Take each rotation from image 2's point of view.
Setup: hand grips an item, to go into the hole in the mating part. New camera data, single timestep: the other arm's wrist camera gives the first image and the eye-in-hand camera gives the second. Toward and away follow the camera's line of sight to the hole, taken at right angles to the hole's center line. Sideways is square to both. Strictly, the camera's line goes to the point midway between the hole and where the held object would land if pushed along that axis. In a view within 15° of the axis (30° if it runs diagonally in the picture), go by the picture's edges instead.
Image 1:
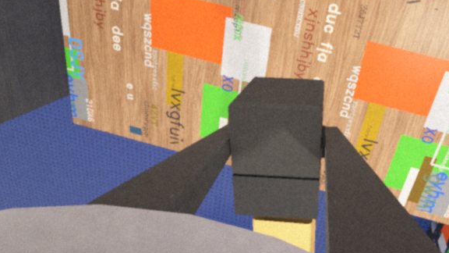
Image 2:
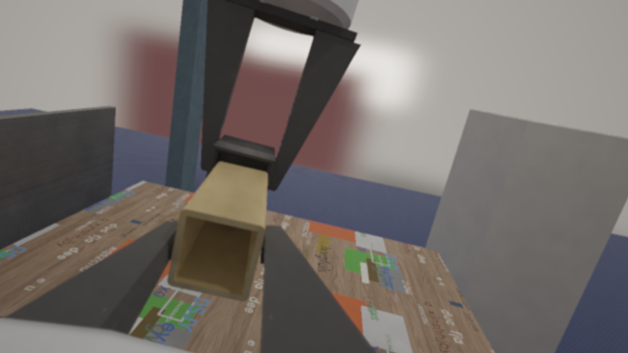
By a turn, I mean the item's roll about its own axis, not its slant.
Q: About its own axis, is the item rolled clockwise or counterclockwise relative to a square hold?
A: Clockwise
